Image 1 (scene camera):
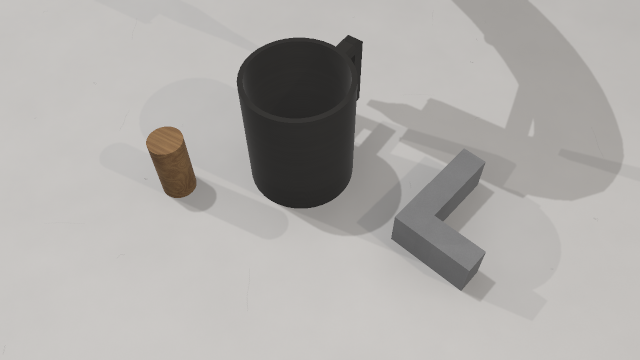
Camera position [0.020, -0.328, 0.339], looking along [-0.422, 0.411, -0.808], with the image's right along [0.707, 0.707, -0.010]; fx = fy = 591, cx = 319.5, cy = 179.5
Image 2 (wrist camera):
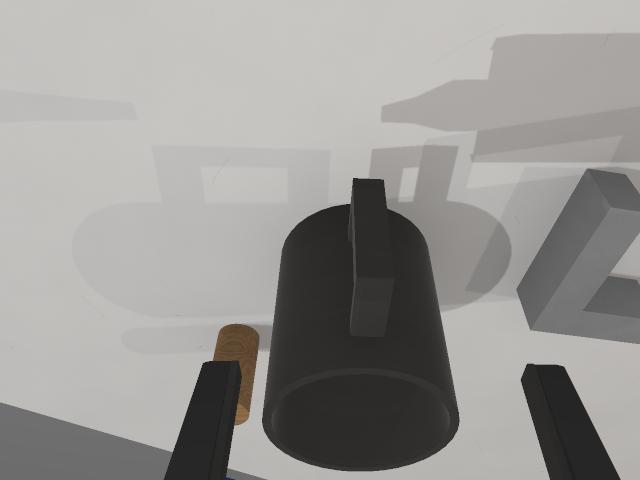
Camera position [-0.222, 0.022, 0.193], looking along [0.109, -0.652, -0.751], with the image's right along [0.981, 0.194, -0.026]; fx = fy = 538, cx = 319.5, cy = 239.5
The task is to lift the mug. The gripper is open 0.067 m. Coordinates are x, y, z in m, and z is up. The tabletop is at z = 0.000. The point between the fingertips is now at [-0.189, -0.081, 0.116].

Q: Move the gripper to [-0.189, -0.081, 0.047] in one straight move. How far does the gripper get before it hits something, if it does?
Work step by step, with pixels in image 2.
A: Path of the gripper's tip: [380, 369] to [368, 196]
Height above the table: 0.116 m to 0.047 m
Nothing is in the way.
Answer: All the way
